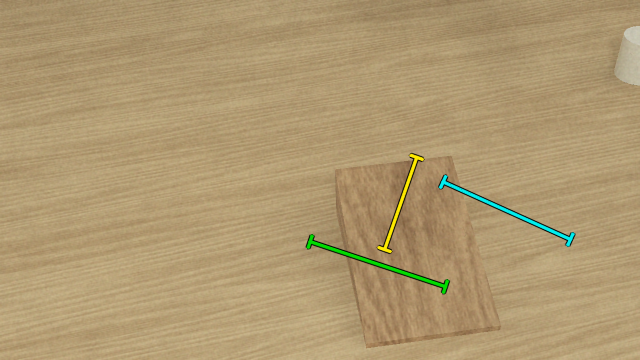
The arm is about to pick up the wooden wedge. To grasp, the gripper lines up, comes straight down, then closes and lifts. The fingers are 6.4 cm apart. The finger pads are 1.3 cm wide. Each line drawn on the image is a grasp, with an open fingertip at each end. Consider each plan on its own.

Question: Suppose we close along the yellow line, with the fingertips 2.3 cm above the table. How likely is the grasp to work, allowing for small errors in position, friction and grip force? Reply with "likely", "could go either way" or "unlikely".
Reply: unlikely

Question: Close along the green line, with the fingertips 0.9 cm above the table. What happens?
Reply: A finger hits the wooden wedge on the way in.
